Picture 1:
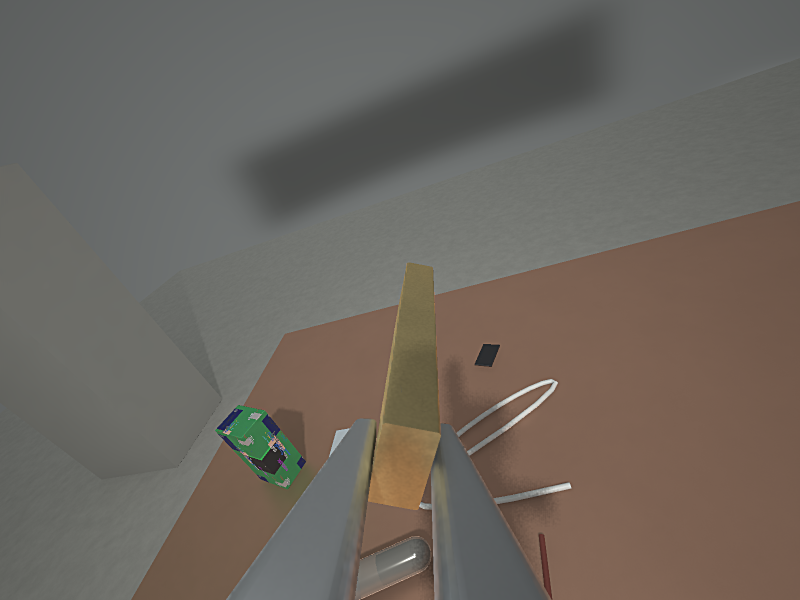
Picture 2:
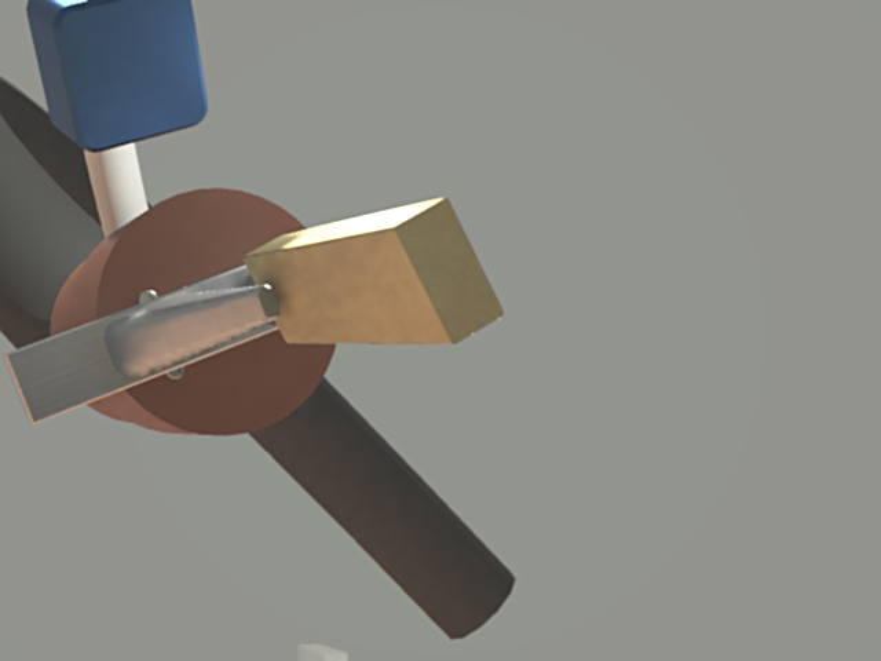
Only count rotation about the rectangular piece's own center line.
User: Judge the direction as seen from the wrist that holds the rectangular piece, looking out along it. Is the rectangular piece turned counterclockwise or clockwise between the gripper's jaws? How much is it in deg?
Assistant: clockwise, 8 degrees
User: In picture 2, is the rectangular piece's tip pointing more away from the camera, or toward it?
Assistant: toward
